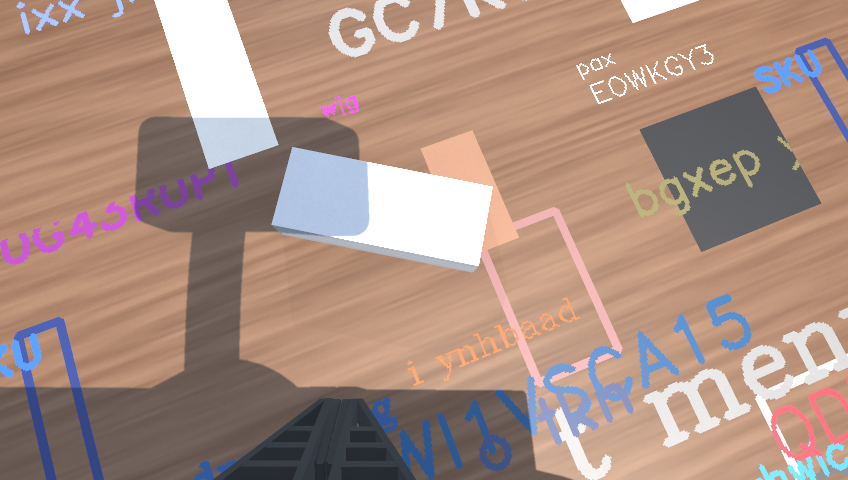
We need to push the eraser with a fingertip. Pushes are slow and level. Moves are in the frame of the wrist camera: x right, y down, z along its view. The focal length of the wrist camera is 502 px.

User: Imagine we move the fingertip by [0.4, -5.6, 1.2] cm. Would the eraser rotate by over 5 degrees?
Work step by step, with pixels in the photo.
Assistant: The push goes from [341, 408] to [361, 208].
In the photo, it goes mostly up.
The center of mass is at [384, 211].
The push's line passes left of the center of mass.
Pushing up, left of the center of mass, turns it clockwise.
Answer: Yes.

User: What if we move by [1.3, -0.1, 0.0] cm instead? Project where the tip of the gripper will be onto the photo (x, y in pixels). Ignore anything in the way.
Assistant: [388, 405]

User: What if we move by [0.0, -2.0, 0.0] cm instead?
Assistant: [341, 337]

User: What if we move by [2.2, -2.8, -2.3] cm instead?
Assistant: [420, 321]
